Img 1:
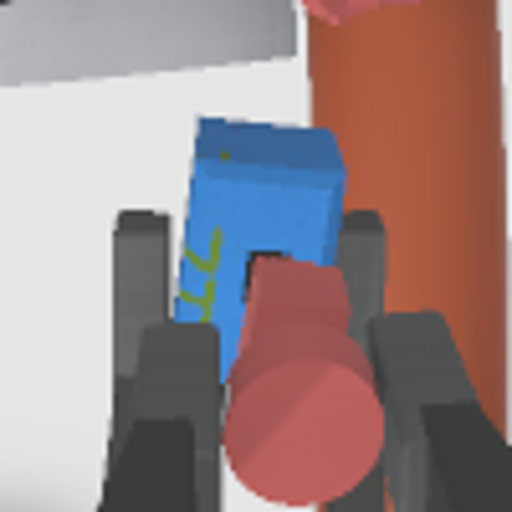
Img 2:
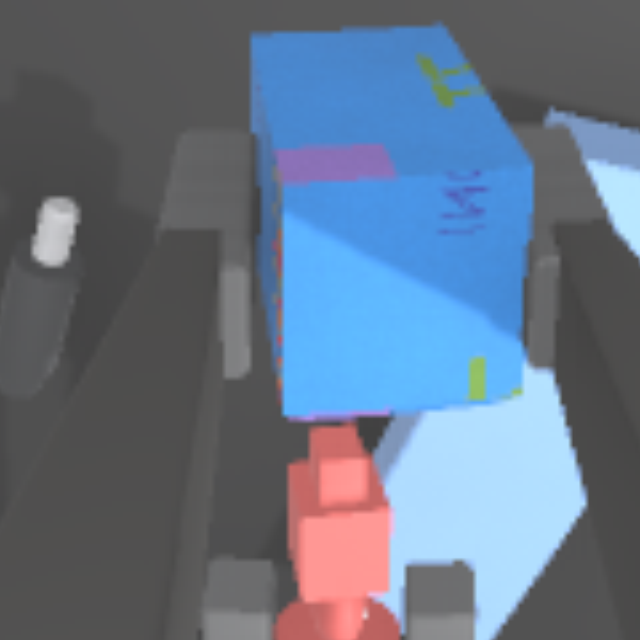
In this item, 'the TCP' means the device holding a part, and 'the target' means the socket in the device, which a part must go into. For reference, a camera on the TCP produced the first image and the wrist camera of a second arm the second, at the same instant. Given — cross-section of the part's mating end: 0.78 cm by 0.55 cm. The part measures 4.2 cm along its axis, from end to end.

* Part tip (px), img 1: (287, 286)
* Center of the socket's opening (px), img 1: (267, 279)
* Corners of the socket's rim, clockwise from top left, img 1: (248, 249), (294, 253), (286, 308), (240, 304)
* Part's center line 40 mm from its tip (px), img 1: (303, 427)
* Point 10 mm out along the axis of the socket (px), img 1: (270, 304)
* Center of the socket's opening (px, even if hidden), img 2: (353, 307)
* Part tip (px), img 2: (337, 443)
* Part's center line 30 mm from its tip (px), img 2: (337, 619)
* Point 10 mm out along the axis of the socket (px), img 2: (352, 382)
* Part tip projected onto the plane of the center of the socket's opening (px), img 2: (338, 270)
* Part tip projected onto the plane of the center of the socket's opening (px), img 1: (278, 224)
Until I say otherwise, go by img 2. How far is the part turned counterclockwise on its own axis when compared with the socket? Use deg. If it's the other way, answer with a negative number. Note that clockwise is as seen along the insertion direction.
-3
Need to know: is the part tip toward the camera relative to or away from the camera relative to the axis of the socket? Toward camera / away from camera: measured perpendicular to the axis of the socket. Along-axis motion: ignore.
Away
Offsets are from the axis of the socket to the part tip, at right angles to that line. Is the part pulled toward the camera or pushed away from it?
pushed
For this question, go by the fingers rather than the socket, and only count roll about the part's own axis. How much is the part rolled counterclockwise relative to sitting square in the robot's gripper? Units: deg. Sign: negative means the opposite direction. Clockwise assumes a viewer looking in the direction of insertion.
-12
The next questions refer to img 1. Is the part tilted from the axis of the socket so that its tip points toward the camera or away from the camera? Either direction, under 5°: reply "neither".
neither
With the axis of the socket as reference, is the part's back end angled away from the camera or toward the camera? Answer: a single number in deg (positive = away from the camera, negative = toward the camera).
0
